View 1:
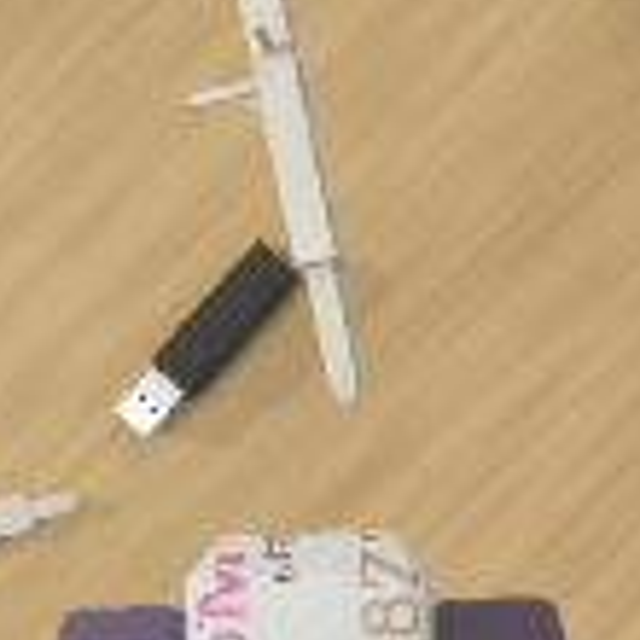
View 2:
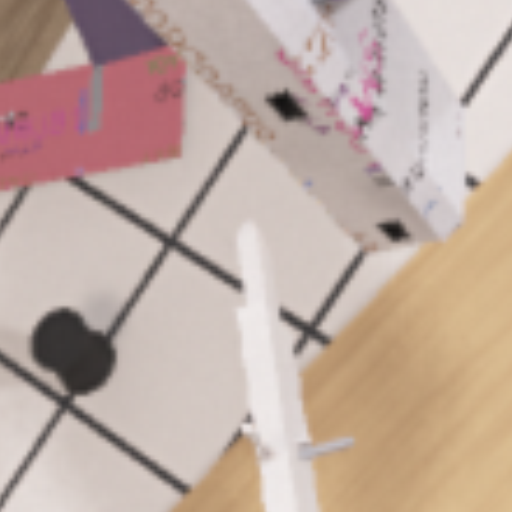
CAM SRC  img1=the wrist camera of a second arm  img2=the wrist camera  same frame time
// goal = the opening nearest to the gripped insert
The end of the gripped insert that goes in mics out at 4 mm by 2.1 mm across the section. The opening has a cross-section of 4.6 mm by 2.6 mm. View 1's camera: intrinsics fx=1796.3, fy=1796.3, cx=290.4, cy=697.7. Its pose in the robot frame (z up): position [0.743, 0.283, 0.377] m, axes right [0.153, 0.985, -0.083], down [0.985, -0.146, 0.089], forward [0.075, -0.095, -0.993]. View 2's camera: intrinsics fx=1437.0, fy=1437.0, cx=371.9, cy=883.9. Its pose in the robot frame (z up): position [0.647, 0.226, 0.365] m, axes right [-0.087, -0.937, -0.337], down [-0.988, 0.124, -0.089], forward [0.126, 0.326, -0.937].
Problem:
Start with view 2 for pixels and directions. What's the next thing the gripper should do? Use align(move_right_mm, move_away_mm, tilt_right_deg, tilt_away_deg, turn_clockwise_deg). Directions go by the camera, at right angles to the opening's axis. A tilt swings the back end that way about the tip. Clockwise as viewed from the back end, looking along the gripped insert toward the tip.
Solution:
align(3.4, -2.0, -9, 6, -7)

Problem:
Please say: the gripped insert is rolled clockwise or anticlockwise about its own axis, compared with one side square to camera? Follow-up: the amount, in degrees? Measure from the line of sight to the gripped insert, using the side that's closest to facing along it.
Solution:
Unclear from this view: probably between 23.0° clockwise and 24.0° anticlockwise. I'd look again from closer, or from another side.
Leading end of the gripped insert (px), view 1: (349, 404)
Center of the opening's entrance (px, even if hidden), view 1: (302, 557)
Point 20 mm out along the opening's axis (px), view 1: (296, 296)
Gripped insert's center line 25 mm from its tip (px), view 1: (281, 81)
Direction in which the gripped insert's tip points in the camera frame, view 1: [0.21, 0.98, 0.05]
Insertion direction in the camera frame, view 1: [0.02, 1.00, 0.04]
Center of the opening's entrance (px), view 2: (286, 106)
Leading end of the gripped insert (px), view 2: (251, 227)
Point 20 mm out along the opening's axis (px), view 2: (283, 301)
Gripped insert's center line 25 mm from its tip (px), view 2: (285, 458)
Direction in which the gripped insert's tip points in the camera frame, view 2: [-0.15, -0.98, 0.13]
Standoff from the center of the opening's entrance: 11.6 mm
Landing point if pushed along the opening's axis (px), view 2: (253, 115)
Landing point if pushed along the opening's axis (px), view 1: (353, 556)
